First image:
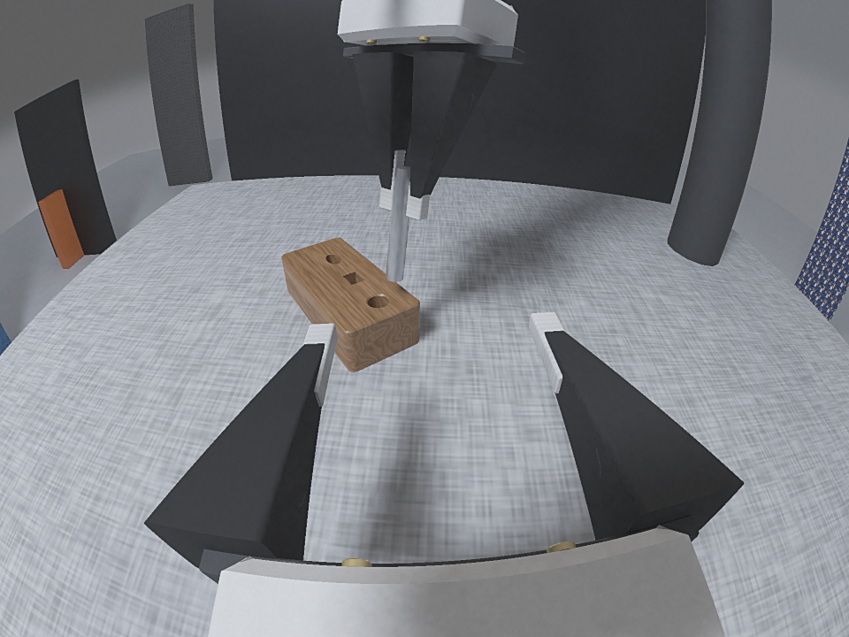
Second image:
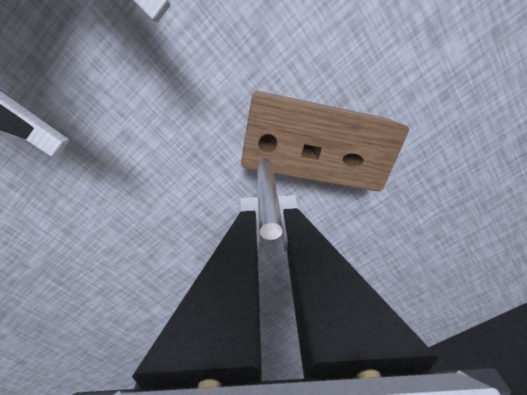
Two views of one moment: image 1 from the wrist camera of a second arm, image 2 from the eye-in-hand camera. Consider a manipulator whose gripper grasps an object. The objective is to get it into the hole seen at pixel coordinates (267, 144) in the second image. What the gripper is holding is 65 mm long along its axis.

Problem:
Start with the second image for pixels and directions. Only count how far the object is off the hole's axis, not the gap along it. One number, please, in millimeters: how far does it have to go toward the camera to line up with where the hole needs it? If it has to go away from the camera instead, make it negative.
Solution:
+10.7 mm
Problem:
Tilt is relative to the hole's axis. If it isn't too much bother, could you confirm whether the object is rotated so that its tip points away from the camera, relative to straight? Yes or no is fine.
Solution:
No
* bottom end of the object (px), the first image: (394, 278)
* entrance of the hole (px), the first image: (378, 300)
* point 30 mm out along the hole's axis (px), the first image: (376, 256)
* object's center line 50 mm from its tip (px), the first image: (402, 195)
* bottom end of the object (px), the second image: (264, 165)
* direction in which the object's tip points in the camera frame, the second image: [-0.04, -0.57, 0.82]
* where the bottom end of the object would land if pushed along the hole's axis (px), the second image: (264, 159)
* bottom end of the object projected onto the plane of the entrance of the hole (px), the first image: (394, 294)
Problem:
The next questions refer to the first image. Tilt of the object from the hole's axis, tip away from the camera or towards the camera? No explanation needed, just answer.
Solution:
towards
